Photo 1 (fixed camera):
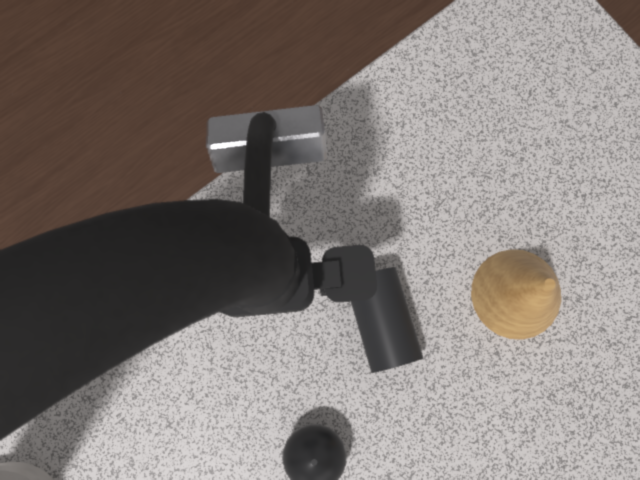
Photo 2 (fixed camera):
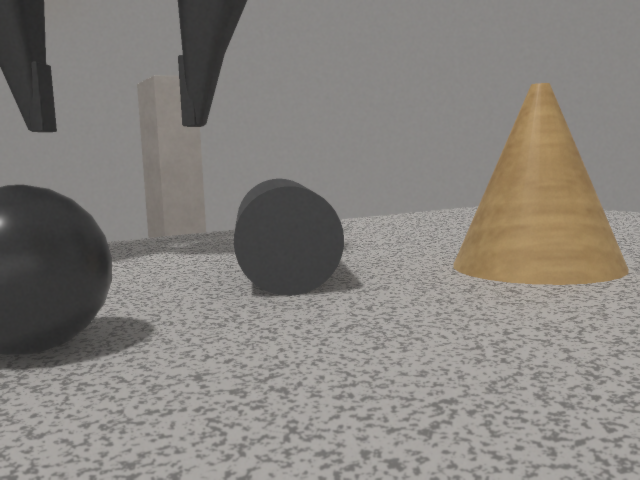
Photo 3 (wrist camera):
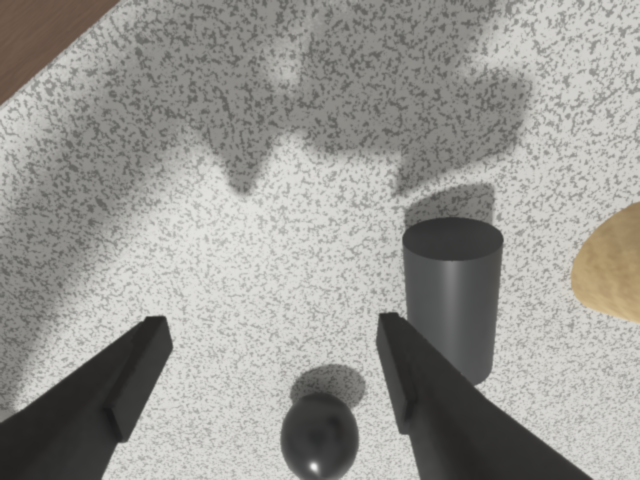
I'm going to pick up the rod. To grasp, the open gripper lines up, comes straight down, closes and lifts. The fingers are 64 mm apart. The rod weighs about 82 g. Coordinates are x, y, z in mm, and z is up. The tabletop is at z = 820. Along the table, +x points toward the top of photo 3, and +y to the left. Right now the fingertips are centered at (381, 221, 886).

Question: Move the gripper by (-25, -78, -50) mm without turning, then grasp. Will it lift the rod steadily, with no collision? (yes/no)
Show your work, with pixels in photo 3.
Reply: Open fingertips: (380, 296) and (509, 294)
Their height above the table: 16 mm
Way in: clear.
The fingers overlap it by 25 mm from their tips.
Width at the pads: 42 mm
Once gripped, the pads press on it about 10° from head-on.
Weight: about 82 g
Center of mass: (449, 302), 1 mm horizontally from the middle of where it's gripped
The pads can hold that.
Answer: yes

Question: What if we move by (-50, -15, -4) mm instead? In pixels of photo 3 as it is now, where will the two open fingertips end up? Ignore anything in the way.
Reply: (239, 423) and (402, 419)

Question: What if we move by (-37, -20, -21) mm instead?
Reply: (256, 364) and (408, 361)

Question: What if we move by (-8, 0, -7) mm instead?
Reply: (183, 334) and (370, 331)

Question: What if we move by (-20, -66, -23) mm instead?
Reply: (367, 326) and (521, 324)

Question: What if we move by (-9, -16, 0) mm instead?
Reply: (226, 351) and (422, 348)
